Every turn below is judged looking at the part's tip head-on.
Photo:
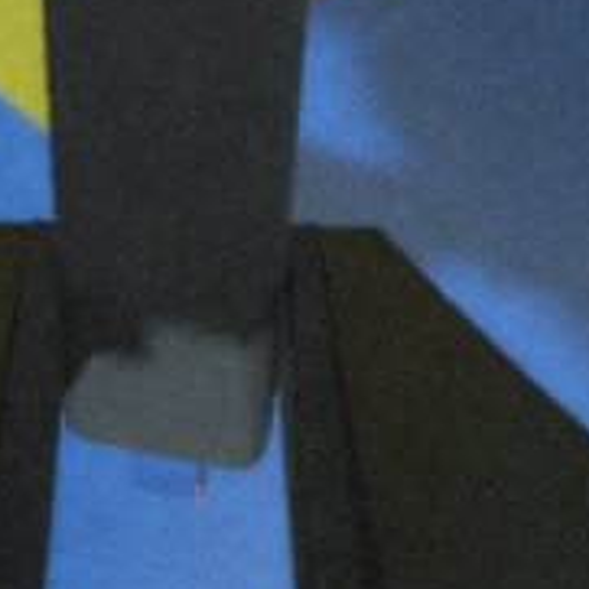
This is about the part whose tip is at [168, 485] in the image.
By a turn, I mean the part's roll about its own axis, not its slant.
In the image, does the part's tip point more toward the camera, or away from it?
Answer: away

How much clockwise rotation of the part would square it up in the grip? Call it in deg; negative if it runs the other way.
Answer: 14
